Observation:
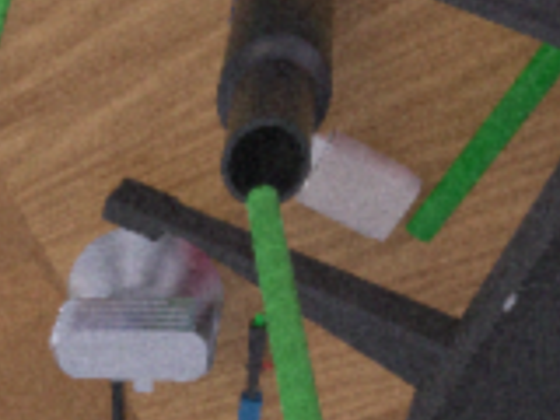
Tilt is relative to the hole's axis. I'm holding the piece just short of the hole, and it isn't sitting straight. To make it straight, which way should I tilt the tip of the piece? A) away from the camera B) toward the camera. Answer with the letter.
A
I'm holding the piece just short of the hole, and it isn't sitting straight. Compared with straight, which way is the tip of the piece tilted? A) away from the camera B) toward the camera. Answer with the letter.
B
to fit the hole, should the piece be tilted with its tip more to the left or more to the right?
right
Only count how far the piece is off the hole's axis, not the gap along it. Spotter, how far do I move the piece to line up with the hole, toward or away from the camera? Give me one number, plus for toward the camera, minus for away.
+2.0 mm
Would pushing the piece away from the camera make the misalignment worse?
Yes
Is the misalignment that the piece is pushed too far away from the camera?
Yes
